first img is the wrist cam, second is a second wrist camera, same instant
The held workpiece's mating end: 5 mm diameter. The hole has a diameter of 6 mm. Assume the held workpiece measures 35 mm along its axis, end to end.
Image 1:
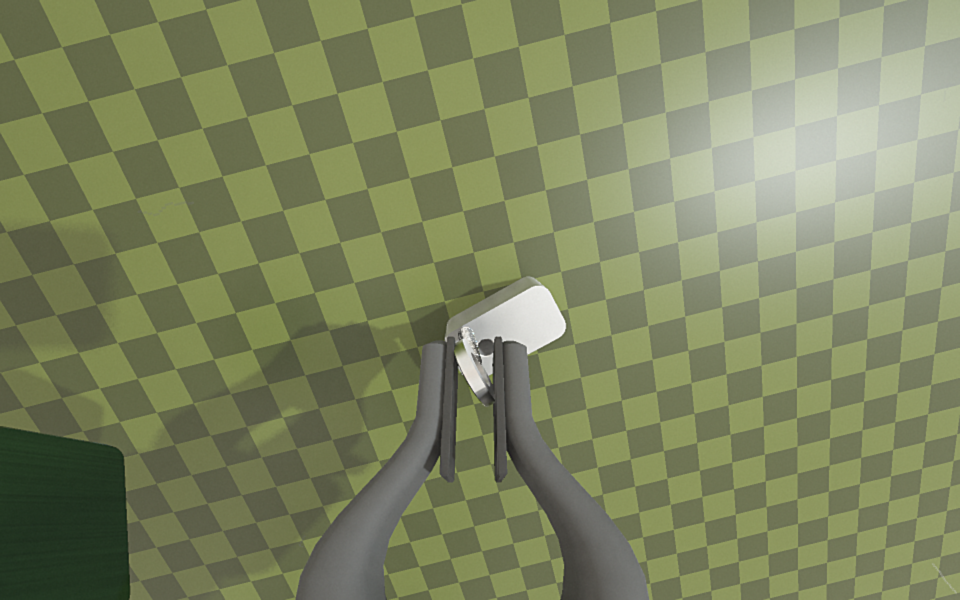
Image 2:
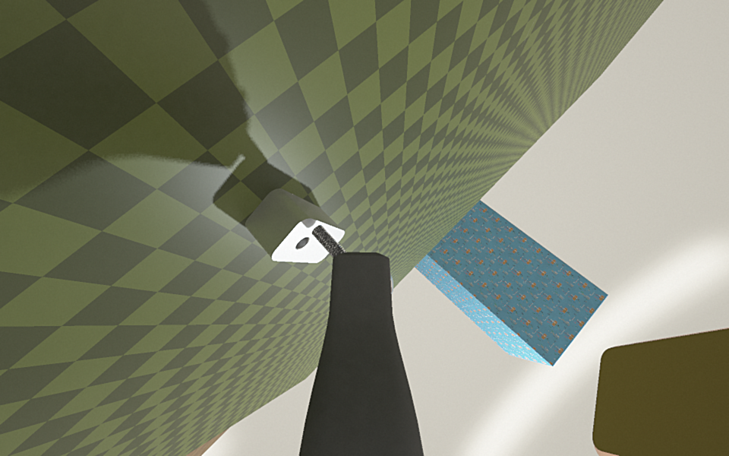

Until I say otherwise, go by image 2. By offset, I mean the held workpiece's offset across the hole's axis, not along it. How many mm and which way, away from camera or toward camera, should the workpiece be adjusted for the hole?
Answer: 5.1 mm away from the camera.
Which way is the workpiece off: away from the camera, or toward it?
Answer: toward
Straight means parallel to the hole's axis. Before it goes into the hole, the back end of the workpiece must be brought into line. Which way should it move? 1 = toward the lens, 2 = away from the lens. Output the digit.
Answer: 1
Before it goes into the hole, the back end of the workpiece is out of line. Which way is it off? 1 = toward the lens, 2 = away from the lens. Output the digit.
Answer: 2
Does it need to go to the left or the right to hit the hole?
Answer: left
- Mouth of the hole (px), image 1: [486, 347]
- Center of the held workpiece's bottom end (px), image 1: [465, 334]
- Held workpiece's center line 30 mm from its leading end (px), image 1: [476, 379]
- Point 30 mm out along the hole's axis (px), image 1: [494, 395]
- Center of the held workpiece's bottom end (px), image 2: [316, 229]
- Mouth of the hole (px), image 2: [302, 243]
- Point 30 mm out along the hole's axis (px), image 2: [358, 304]
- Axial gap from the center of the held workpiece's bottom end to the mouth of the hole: 2.0 mm
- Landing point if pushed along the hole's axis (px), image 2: [312, 225]
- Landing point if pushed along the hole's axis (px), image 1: [465, 331]
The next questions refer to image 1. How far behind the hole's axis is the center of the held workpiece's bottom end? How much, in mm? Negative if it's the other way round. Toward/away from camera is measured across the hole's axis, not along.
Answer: -6.3
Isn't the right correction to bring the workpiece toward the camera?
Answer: No
